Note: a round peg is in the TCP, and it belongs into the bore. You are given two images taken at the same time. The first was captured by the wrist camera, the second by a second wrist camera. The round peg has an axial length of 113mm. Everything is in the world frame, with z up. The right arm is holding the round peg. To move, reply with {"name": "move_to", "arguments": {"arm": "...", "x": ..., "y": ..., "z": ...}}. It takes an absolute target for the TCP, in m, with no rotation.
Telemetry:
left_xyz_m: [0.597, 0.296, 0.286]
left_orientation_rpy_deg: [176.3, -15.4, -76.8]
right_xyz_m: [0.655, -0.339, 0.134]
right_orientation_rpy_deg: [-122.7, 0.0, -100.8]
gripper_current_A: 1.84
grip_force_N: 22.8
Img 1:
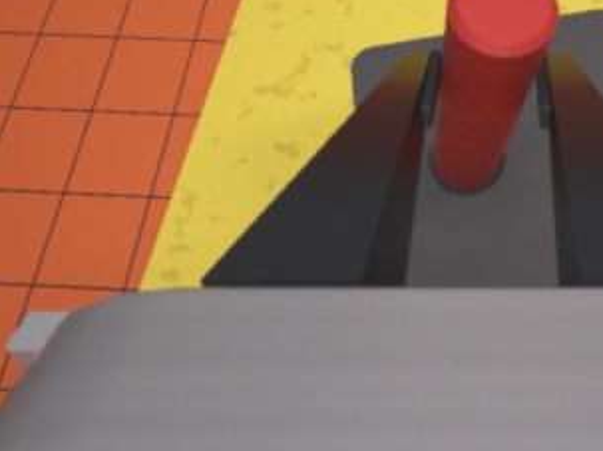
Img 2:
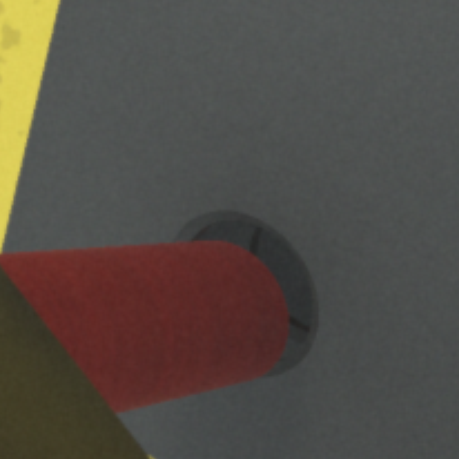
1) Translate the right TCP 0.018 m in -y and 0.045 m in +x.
{"name": "move_to", "arguments": {"arm": "right", "x": 0.700, "y": -0.357, "z": 0.134}}
